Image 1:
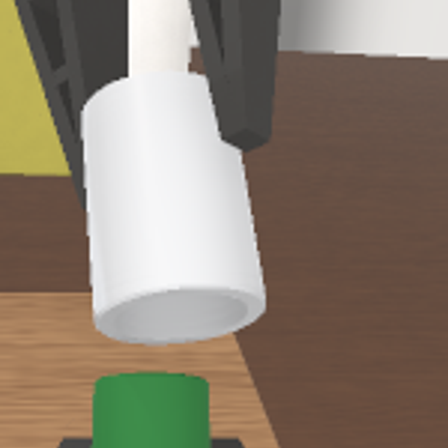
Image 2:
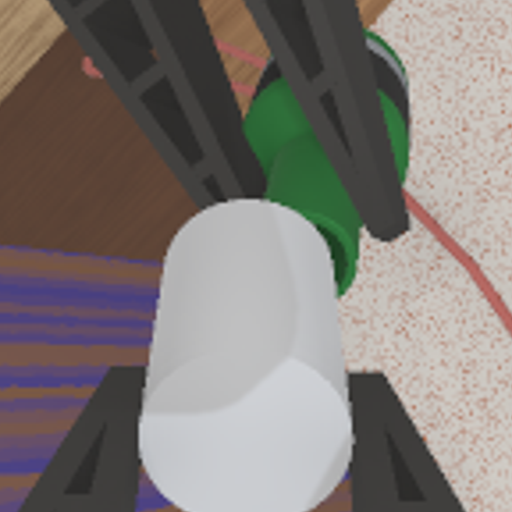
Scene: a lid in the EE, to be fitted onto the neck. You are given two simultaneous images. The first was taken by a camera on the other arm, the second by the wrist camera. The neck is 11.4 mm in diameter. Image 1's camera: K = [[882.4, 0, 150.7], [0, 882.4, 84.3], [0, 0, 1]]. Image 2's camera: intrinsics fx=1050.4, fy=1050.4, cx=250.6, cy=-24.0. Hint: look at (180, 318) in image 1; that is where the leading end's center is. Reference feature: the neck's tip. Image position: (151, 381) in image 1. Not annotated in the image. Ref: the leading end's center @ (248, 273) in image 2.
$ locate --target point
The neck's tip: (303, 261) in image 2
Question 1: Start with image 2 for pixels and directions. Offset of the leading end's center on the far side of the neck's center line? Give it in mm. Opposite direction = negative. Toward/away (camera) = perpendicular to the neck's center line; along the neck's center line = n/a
0
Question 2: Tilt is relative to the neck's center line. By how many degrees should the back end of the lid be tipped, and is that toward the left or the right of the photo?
8°, toward the left.
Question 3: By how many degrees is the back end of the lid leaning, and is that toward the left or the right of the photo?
8°, toward the right.
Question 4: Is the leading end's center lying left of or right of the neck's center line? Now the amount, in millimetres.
Left, 5 mm
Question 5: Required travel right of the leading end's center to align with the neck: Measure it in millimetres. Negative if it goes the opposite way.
+5
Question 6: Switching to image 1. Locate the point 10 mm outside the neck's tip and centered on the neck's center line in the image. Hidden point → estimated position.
(151, 281)
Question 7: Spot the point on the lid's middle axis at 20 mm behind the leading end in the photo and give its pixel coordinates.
(160, 140)
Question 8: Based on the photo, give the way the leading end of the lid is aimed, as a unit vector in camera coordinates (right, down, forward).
[0.10, 0.83, -0.55]
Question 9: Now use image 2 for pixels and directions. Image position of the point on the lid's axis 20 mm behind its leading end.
(246, 410)
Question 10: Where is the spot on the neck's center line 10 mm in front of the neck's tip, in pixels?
(292, 316)
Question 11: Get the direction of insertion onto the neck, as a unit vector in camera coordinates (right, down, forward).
[0.15, -0.27, 0.95]
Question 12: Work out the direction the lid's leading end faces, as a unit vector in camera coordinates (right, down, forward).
[0.01, -0.29, 0.96]
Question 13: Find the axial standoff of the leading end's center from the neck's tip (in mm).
5 mm
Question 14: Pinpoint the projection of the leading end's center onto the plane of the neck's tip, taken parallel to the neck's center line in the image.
(256, 246)
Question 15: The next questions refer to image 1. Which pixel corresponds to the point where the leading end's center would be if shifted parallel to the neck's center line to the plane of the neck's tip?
(181, 374)
